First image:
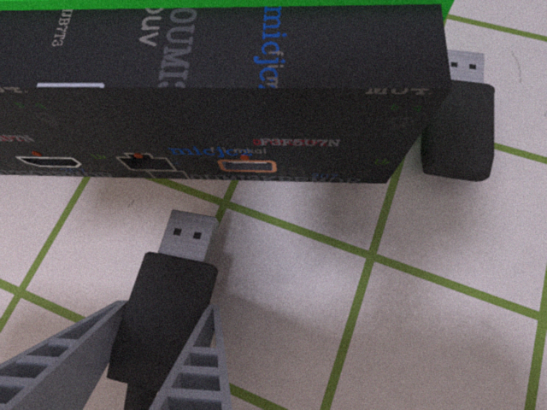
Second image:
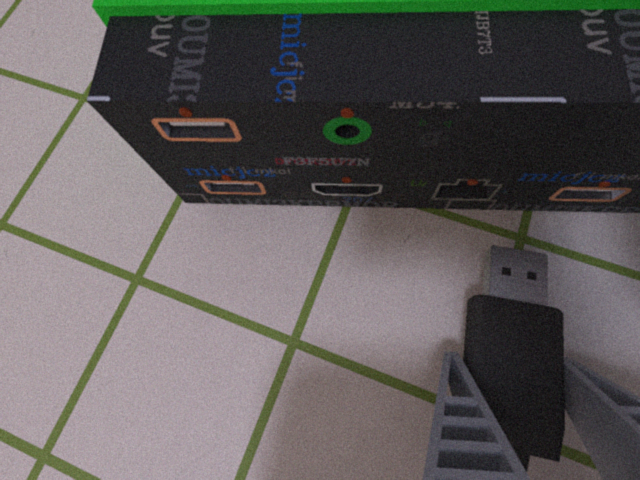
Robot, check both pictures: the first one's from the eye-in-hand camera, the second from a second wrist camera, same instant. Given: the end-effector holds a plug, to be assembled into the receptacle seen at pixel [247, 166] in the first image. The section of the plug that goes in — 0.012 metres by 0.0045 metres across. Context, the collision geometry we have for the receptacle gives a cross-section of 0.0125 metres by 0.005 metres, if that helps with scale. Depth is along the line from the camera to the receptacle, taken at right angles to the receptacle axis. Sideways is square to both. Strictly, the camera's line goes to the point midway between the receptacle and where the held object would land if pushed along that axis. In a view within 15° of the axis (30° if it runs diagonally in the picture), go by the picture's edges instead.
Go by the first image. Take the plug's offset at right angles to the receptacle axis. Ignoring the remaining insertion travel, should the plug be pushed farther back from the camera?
No.
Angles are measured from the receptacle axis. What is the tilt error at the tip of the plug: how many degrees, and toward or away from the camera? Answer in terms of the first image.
2° away from the camera
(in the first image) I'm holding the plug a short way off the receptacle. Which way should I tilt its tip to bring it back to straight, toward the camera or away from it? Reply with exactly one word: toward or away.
toward
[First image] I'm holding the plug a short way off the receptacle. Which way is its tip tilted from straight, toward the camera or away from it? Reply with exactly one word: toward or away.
away
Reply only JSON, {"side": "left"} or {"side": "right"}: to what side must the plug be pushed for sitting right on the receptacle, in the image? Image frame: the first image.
{"side": "right"}
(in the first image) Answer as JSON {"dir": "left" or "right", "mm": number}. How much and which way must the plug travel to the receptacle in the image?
{"dir": "right", "mm": 12}
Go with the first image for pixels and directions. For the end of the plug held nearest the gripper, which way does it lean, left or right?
left
